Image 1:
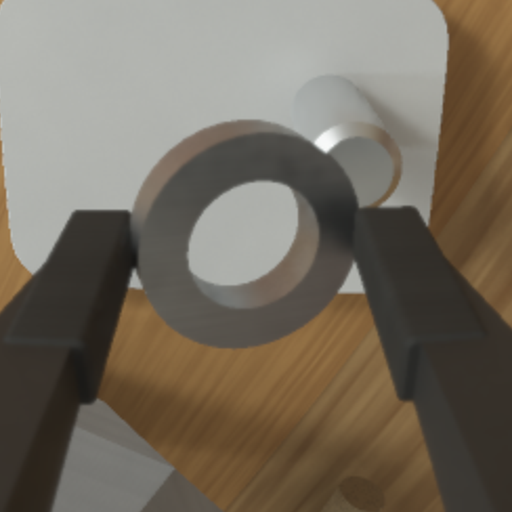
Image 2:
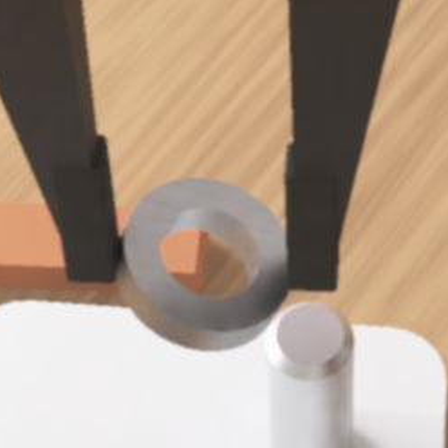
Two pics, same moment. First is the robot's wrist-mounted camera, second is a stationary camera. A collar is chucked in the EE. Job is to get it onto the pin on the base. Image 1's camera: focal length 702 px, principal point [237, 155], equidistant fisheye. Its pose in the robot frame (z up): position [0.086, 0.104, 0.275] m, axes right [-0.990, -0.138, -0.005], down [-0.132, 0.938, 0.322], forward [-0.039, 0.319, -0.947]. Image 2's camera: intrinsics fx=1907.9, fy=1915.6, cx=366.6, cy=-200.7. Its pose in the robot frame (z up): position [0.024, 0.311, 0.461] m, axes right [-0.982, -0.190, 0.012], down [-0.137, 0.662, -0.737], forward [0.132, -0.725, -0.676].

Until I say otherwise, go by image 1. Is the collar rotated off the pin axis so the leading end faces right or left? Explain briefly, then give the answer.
Leading end at [238, 227]
10 mm back along its center line: [266, 259]
If it were straight, that would be at [237, 263]
The difference has a component of 27.7 px right
At about 8.65 px/mm, that's 27.7 / 8.65 = 3.2 mm
Its tail end leans asin(3.2 / 10) = 19° that way, so its leading end points left
=> Left
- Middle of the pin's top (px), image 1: [356, 173]
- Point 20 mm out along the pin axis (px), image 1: [380, 227]
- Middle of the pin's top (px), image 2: [309, 334]
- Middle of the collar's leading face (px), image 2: [199, 273]
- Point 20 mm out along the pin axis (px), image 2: [308, 266]
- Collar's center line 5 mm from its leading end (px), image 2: [207, 257]
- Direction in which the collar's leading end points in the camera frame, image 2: [-0.34, 0.70, 0.63]
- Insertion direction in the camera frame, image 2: [-0.01, 0.74, 0.68]
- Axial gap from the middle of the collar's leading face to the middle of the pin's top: 17.7 mm
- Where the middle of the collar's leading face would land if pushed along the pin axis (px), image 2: [204, 333]
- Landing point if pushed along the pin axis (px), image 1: [238, 178]
